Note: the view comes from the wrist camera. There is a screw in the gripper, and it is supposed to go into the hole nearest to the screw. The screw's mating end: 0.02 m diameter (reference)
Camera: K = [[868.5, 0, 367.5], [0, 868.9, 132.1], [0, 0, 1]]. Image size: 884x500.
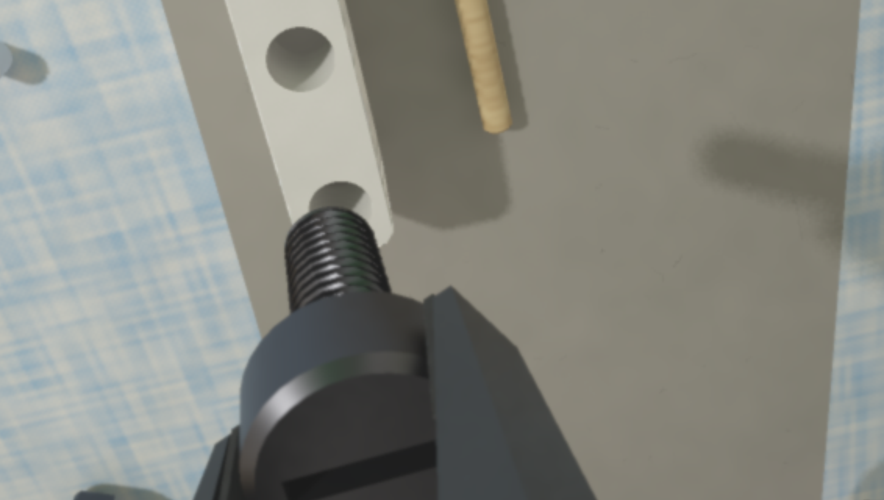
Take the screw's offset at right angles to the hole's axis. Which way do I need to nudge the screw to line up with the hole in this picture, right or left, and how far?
Left, 6.2 mm

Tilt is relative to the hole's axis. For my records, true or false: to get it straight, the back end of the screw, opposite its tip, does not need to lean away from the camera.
False

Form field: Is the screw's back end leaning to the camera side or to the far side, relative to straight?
The back end leans 4° to the camera side.

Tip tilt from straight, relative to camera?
4° away from the camera.

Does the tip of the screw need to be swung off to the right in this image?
Yes.

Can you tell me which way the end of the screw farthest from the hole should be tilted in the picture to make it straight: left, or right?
Left

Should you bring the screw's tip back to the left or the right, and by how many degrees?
The right, 4°

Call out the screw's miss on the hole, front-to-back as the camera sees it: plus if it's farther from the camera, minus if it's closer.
+7.7 mm

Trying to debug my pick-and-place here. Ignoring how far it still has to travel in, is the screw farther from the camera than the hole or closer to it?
Farther

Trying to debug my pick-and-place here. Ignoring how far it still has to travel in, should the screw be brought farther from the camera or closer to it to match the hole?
Closer
